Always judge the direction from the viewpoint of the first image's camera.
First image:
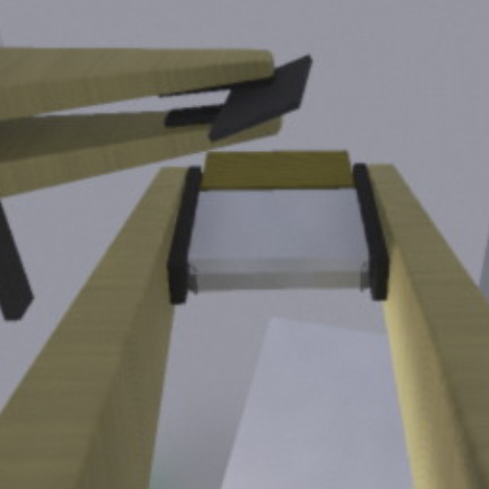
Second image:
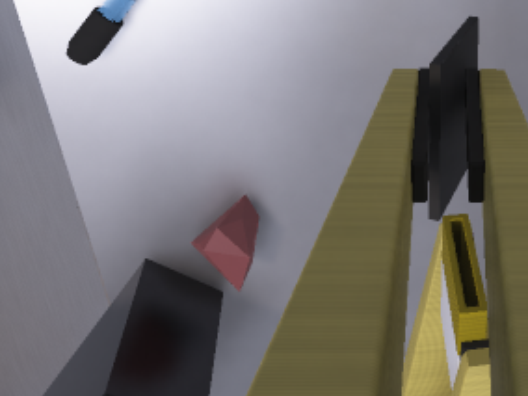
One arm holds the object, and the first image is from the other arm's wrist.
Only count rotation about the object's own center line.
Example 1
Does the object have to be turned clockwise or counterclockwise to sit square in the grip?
clockwise

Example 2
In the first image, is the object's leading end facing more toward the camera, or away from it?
toward
